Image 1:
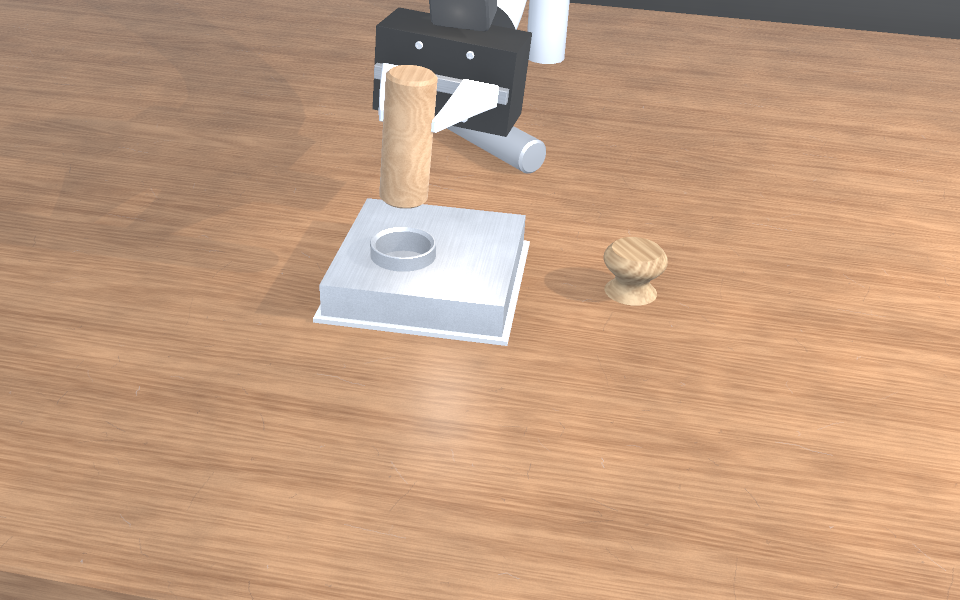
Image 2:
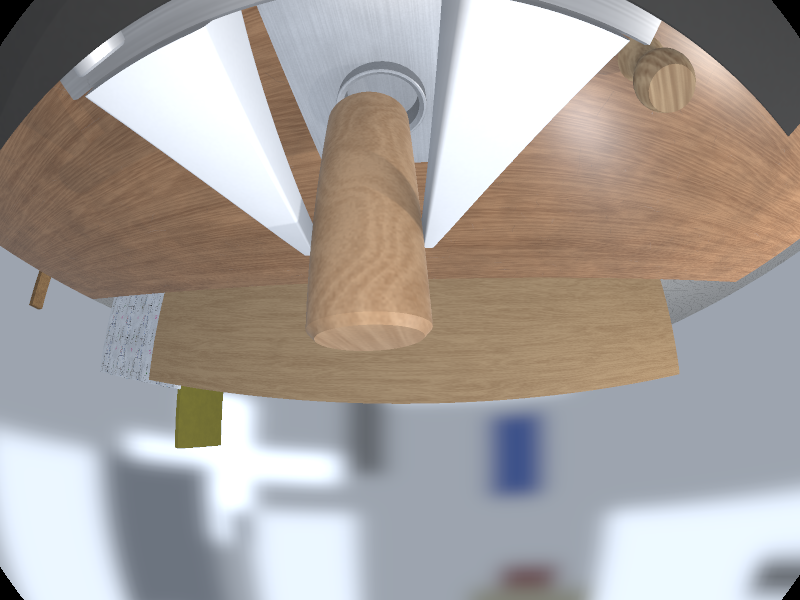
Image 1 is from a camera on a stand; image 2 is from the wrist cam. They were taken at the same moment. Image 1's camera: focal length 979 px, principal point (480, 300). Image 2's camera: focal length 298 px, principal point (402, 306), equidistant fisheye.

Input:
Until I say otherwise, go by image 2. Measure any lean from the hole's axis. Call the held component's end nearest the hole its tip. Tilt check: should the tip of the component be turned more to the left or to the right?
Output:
right
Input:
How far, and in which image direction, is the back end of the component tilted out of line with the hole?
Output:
4° to the right
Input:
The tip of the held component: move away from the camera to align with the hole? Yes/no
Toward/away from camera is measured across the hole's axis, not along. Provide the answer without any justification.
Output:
yes
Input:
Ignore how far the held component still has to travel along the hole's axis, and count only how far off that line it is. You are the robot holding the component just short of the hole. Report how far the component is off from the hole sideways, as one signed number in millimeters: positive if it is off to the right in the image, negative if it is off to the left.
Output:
-4.5 mm
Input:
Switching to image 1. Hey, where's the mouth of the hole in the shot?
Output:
(403, 241)
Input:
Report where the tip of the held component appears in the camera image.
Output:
(403, 198)
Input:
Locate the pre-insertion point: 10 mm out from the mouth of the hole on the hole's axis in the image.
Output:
(403, 227)
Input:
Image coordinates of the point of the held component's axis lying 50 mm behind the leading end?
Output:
(408, 123)
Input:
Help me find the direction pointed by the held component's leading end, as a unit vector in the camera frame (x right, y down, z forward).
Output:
[-0.10, 0.83, 0.55]
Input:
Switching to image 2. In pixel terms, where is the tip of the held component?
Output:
(368, 122)
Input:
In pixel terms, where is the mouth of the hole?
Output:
(380, 108)
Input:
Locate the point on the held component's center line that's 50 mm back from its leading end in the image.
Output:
(367, 227)
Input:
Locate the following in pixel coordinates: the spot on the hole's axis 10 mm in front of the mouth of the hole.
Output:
(379, 119)
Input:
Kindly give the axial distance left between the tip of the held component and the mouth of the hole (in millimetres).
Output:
25.0 mm
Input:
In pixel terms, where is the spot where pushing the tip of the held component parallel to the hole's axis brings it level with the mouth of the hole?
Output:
(372, 91)
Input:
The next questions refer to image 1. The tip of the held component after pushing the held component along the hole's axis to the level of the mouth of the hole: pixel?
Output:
(403, 234)
